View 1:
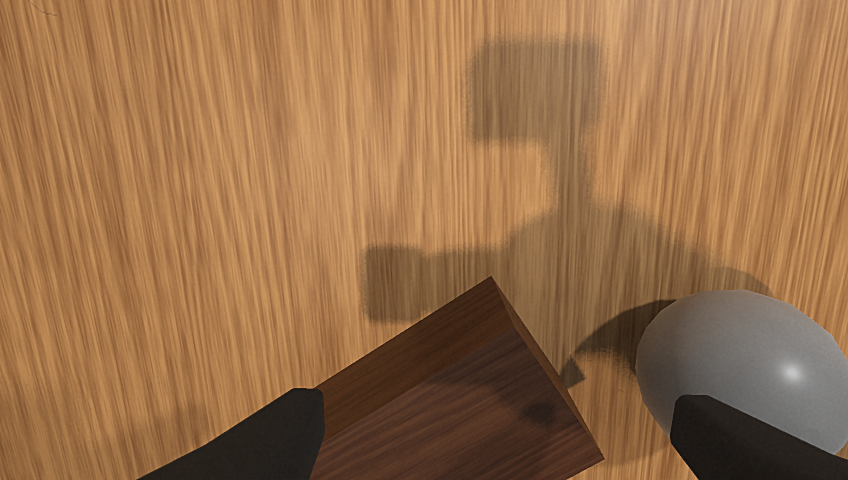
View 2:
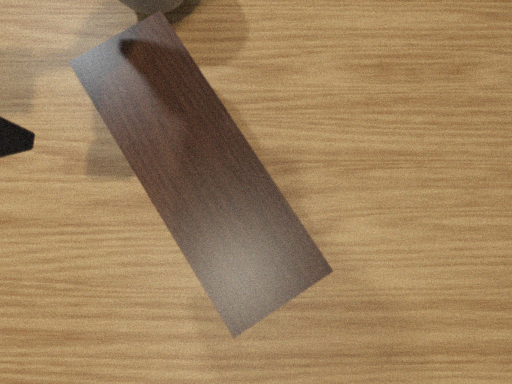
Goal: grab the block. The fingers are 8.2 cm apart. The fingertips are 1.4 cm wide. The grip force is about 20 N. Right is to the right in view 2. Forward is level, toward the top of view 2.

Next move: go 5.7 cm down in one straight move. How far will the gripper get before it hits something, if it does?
All the way
